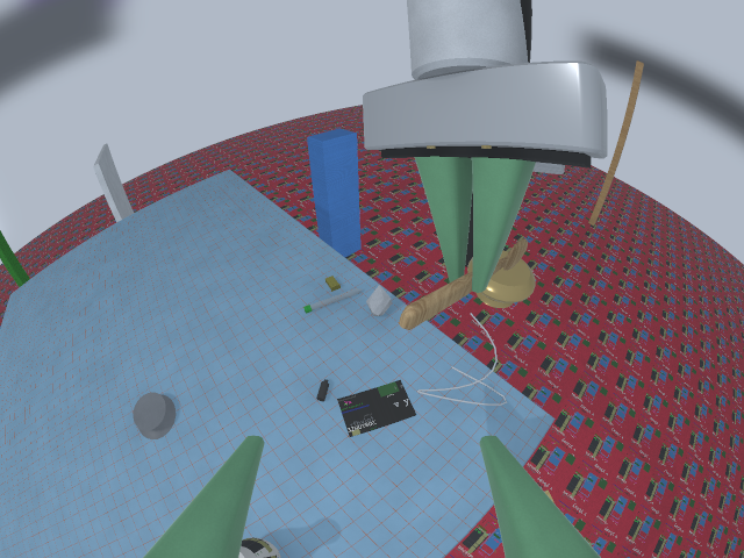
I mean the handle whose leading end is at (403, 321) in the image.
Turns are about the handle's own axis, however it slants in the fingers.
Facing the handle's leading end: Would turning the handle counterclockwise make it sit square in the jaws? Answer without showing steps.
Yes
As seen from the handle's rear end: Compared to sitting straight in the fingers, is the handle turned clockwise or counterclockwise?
Counterclockwise
